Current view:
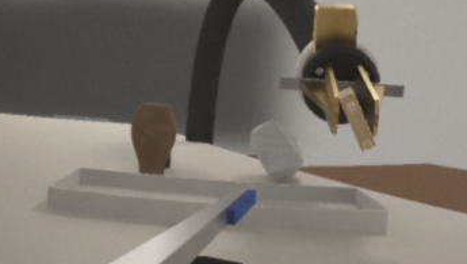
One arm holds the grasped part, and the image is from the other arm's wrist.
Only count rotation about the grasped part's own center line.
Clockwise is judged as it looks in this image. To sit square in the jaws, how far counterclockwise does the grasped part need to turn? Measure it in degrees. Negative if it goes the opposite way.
-27
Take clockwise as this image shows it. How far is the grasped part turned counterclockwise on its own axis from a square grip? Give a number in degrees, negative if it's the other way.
27
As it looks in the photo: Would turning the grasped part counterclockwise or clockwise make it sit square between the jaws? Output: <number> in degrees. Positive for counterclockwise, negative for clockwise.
-27
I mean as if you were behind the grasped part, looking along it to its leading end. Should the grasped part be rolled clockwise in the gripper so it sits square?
No
